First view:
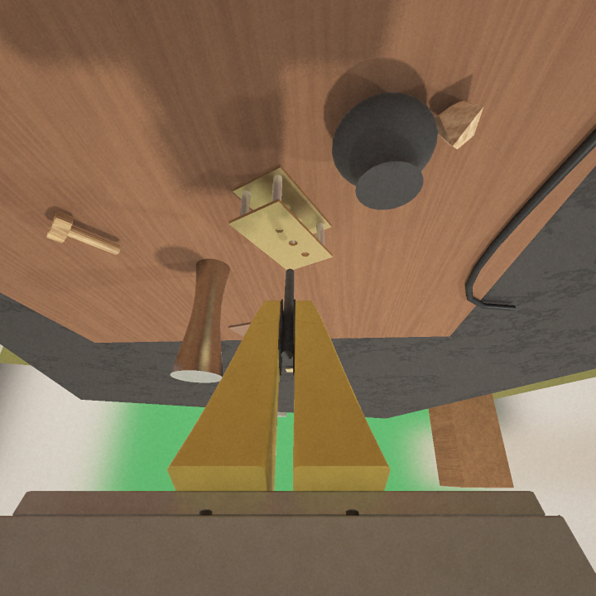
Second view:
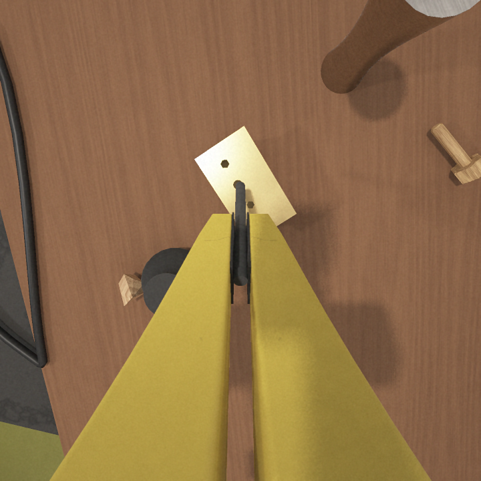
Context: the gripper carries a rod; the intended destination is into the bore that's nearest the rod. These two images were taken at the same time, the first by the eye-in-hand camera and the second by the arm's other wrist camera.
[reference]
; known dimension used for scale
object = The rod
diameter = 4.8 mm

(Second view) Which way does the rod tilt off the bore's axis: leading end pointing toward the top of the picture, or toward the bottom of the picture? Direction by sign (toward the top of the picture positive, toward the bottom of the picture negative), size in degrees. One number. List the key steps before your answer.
Leading end at (240, 185)
50 mm back along its center line: (240, 251)
If it were straight, that would be at (242, 185)
The difference has a component of 67.9 px toward the bottom of the picture
At about 2.86 px/mm, that's 67.9 / 2.86 = 23.7 mm
Its tail end leans asin(23.7 / 50) = 28° that way, so its leading end points toward the top of the picture
=> 28
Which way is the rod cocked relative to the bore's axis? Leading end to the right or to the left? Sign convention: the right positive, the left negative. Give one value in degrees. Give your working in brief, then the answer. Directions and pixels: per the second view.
Leading end at (240, 185)
50 mm back along its center line: (240, 251)
If it were straight, that would be at (242, 185)
The difference has a component of 2.0 px to the left
At about 2.87 px/mm, that's 2.0 / 2.87 = 0.7 mm
Its tail end leans asin(0.7 / 50) = 1° that way, so its leading end points to the right
=> 1
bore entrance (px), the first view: (292, 243)
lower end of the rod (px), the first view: (290, 272)
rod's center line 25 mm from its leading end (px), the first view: (289, 298)
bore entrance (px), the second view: (237, 184)
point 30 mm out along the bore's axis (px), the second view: (238, 184)
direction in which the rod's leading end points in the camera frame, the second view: [0.00, -0.63, 0.78]
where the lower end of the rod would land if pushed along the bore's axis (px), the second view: (239, 186)
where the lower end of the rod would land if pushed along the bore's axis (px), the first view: (290, 242)
